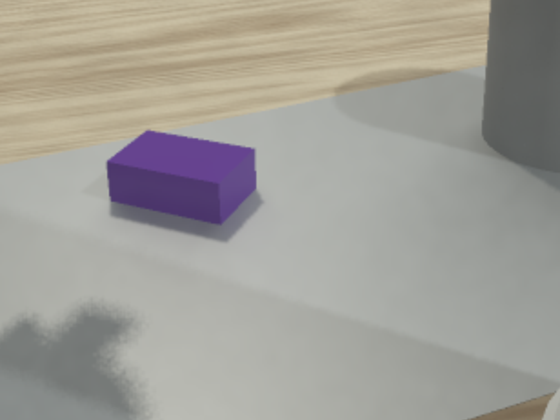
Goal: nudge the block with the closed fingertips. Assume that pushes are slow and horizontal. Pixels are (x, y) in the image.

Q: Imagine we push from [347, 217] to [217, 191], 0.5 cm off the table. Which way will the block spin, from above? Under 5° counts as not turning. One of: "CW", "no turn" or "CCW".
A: no turn

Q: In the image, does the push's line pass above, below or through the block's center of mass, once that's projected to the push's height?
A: Through it

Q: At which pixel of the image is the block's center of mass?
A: [181, 174]

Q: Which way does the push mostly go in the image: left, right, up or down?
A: left
